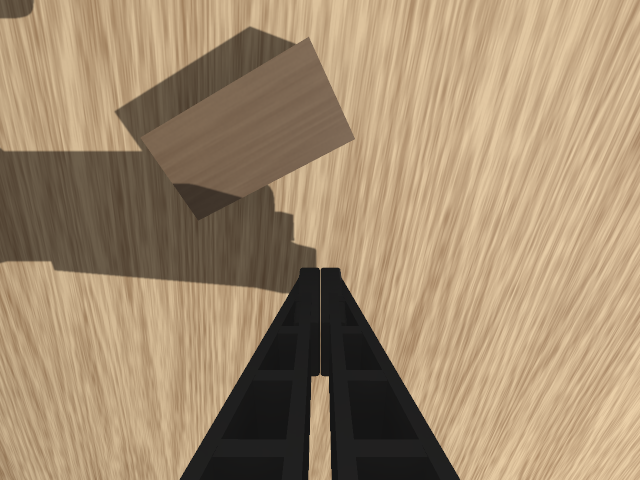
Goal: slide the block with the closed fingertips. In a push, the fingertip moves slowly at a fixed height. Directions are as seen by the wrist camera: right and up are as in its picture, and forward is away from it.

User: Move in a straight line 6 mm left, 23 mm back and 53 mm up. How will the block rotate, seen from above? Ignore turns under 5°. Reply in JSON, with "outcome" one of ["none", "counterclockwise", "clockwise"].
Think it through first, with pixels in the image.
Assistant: The push goes from (320, 291) to (299, 117).
In the image, it goes mostly up.
The center of mass is at (255, 133).
The push's line passes right of the center of mass.
Pushing up, right of the center of mass, turns it counterclockwise.
Answer: {"outcome": "counterclockwise"}
